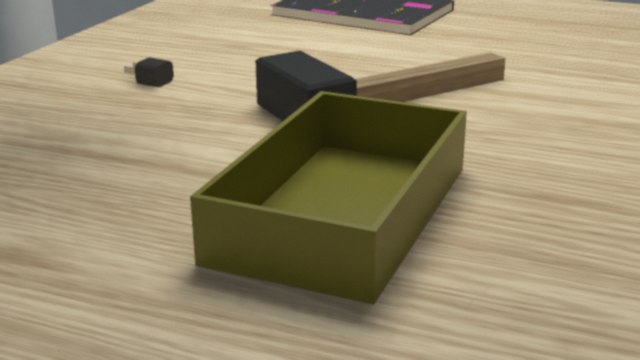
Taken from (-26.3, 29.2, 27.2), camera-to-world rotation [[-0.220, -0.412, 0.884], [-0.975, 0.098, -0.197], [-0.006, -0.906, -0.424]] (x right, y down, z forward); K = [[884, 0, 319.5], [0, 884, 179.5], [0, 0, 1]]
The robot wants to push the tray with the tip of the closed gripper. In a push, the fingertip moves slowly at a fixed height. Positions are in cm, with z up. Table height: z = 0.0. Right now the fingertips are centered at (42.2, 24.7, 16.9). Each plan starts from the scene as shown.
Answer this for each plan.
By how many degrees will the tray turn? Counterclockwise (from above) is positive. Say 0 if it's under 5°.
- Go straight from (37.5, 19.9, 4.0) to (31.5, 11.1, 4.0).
-26
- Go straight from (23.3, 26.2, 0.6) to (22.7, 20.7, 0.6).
14
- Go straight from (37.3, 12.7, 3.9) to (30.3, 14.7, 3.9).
0
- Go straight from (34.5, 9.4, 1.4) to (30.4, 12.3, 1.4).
0
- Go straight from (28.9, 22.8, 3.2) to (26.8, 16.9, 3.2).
-18
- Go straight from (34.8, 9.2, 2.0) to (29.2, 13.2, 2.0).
0
